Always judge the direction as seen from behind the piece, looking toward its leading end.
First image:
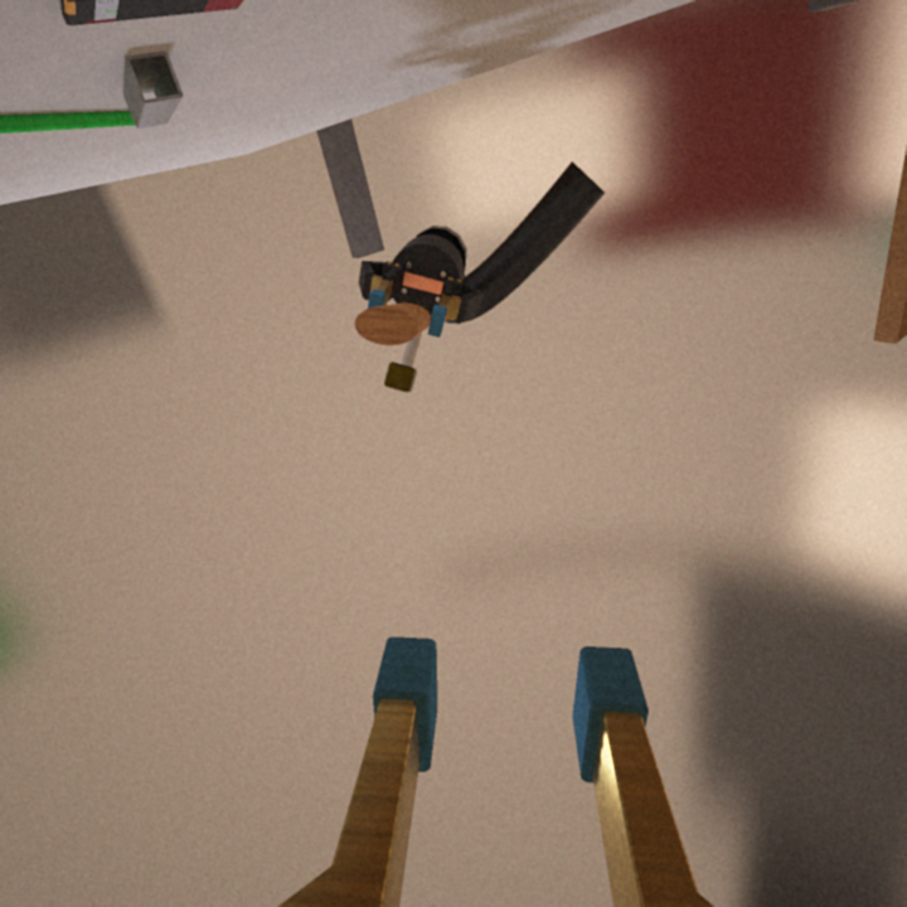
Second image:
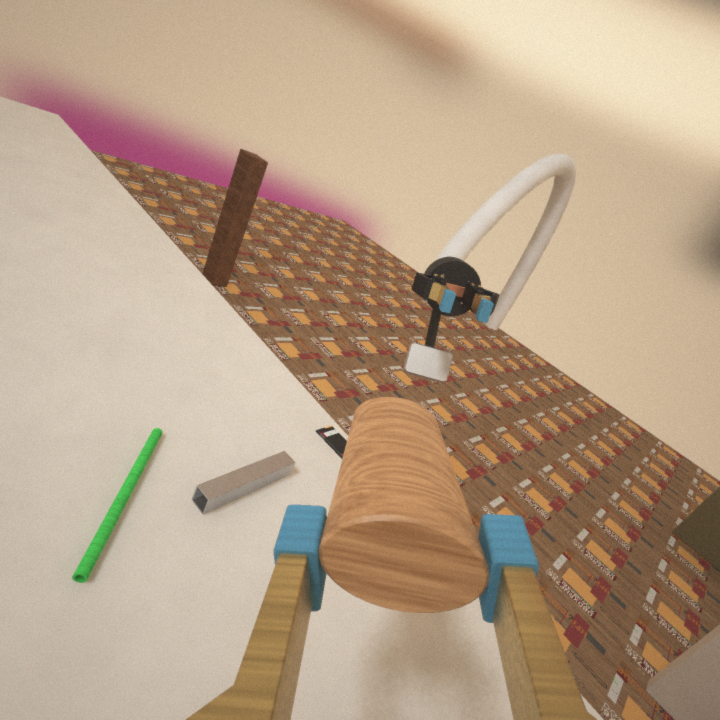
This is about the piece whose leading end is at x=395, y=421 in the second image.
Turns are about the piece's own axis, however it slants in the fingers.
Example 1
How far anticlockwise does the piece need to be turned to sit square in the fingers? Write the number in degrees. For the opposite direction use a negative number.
9.3
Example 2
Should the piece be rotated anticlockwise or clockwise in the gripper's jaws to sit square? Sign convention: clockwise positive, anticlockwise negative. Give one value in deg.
-9.3
